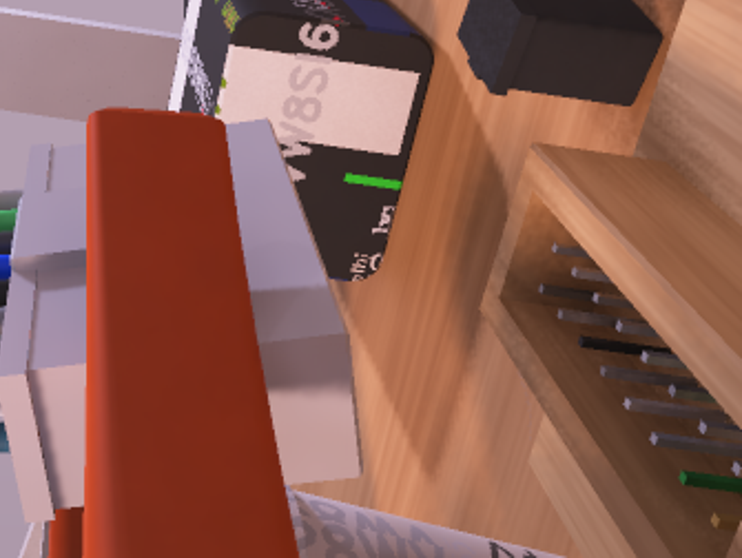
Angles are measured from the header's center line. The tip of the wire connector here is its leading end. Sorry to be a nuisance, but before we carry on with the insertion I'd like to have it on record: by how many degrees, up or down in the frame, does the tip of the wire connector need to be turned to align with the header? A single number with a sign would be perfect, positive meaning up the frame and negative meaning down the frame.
-15°

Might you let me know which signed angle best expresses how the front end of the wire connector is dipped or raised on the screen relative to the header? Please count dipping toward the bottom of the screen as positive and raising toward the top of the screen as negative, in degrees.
-15°

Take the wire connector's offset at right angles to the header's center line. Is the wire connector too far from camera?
Yes

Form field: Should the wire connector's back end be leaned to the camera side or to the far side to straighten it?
The back end should be leaned 11° to the camera side.

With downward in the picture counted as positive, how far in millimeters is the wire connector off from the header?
-4.0 mm

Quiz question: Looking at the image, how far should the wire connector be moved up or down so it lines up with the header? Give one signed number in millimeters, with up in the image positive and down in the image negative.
-4.0 mm

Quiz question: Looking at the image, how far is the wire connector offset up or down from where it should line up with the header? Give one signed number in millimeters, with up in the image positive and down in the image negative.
+4.0 mm
